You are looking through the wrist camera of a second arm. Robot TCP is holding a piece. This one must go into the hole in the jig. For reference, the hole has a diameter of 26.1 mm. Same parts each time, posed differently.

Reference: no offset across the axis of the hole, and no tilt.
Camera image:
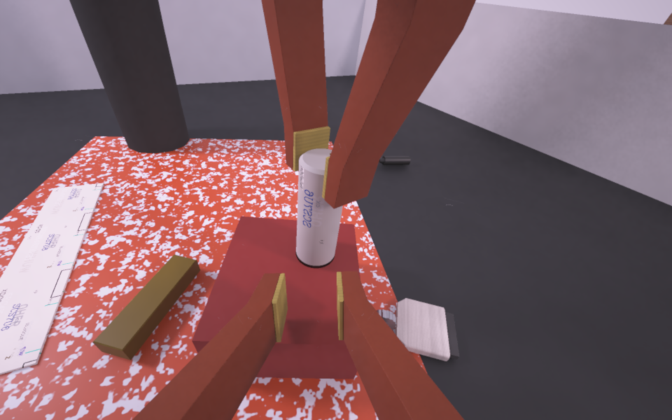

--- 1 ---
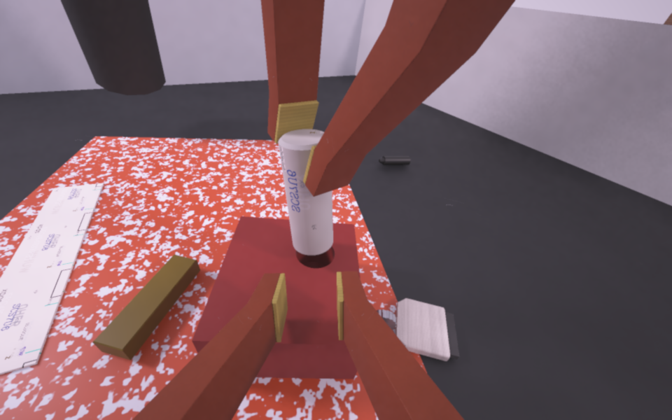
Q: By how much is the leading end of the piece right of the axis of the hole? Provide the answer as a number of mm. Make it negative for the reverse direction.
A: -2
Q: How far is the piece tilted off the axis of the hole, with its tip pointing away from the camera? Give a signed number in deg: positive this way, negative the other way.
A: -3.6
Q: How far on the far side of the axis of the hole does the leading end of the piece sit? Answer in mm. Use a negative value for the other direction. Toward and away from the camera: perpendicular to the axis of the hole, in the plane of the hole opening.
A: -1
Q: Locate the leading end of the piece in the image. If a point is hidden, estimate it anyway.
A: (313, 242)
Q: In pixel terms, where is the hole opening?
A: (315, 252)
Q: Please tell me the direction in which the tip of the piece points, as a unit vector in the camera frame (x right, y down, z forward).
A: [0.01, 0.82, 0.58]
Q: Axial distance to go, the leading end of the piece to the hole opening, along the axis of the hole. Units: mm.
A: 10 mm

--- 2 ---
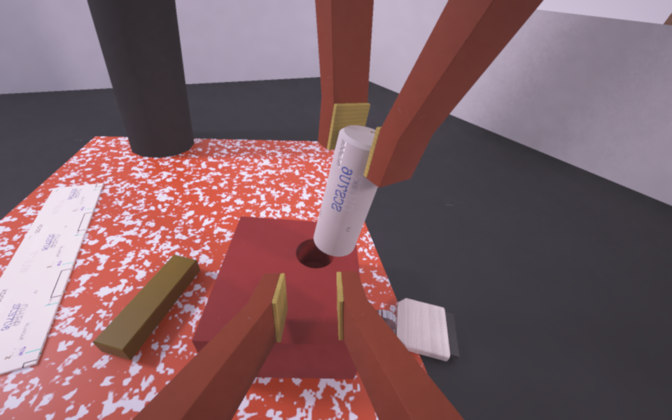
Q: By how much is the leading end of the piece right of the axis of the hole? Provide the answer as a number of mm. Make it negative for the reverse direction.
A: 11
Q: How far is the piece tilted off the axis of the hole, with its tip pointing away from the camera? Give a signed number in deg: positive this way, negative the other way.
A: -2.0
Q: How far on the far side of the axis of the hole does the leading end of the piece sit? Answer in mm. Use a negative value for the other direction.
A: -5
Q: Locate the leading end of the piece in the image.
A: (333, 242)
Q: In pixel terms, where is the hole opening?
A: (315, 252)
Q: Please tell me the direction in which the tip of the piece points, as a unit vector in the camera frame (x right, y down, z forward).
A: [-0.22, 0.77, 0.59]
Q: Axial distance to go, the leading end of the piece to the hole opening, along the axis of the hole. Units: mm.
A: 17 mm

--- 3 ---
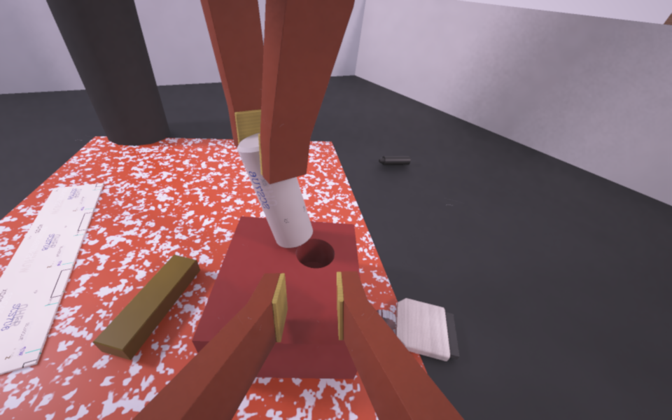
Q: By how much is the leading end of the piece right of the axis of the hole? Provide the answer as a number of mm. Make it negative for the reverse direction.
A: -14
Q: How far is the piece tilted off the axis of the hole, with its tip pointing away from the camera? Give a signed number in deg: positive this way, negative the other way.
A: -4.0
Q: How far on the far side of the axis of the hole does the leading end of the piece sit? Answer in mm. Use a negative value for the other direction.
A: 10
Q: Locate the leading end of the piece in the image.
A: (295, 236)
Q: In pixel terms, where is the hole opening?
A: (315, 252)
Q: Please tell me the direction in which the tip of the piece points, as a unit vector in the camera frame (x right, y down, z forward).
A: [0.18, 0.80, 0.58]
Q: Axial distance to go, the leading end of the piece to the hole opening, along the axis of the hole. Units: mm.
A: 4 mm

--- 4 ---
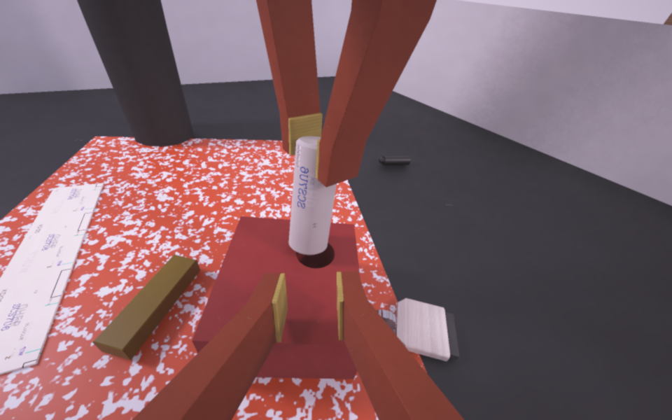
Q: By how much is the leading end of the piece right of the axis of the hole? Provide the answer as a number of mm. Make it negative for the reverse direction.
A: -5
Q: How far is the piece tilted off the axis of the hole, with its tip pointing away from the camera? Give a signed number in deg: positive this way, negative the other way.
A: -12.5
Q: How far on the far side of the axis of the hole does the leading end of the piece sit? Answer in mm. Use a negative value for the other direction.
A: 4
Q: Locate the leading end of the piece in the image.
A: (307, 245)
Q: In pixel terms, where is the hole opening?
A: (315, 252)
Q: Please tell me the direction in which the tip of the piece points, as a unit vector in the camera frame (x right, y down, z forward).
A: [-0.14, 0.89, 0.44]
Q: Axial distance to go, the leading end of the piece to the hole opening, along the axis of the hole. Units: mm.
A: 3 mm

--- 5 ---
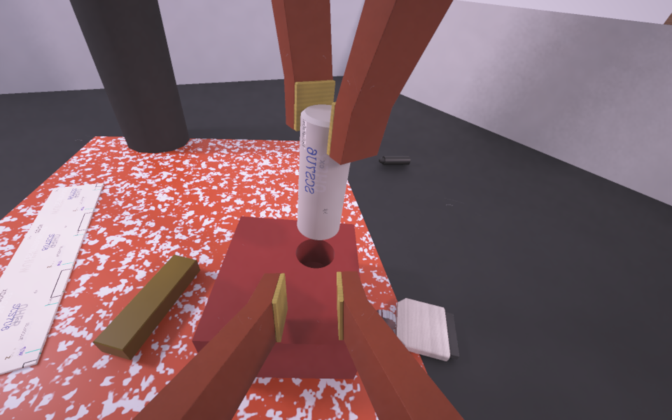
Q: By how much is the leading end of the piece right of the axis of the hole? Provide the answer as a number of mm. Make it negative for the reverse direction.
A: 0
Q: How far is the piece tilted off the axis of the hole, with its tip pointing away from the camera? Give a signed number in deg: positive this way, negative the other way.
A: -0.2
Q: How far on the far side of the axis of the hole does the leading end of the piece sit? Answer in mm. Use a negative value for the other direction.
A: 0
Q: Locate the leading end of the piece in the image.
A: (318, 226)
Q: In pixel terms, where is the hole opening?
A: (315, 252)
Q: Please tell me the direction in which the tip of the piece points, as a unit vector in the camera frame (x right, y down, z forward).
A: [-0.12, 0.77, 0.62]
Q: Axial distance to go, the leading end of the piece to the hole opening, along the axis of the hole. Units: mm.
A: 24 mm

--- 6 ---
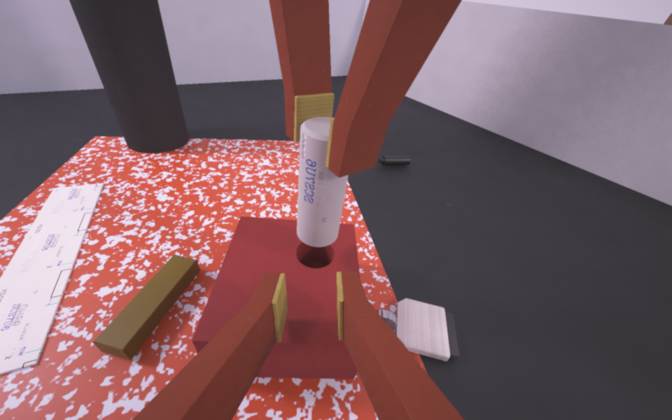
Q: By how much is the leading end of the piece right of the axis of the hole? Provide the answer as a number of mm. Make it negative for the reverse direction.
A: 0
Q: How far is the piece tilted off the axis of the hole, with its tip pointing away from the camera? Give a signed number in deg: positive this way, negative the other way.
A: 0.2
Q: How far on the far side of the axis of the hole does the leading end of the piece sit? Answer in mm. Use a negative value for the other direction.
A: 0
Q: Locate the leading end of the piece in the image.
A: (317, 233)
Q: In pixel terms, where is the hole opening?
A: (315, 252)
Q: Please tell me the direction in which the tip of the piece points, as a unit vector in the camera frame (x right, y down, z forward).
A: [-0.12, 0.77, 0.63]
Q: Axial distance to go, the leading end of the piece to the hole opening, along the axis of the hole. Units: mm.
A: 18 mm

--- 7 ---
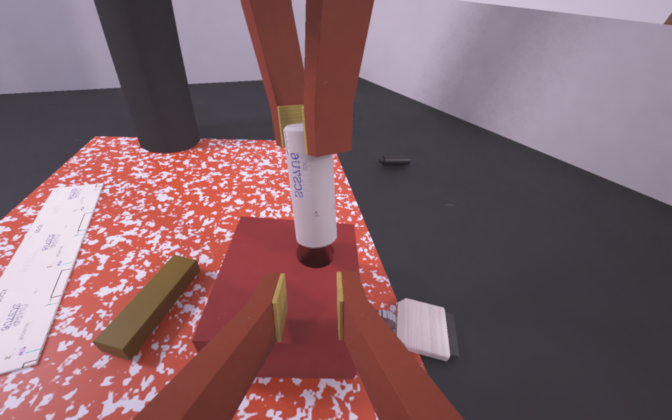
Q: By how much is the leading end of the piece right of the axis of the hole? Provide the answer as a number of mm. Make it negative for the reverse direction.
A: 0
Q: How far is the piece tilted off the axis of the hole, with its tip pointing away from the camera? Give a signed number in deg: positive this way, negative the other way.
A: -15.6
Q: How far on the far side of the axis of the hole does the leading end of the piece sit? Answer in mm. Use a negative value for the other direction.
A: 0
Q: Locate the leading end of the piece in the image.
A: (316, 239)
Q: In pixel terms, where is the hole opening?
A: (315, 252)
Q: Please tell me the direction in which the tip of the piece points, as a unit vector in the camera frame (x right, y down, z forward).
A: [0.04, 0.92, 0.40]
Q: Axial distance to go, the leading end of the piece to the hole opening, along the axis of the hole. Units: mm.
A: 13 mm
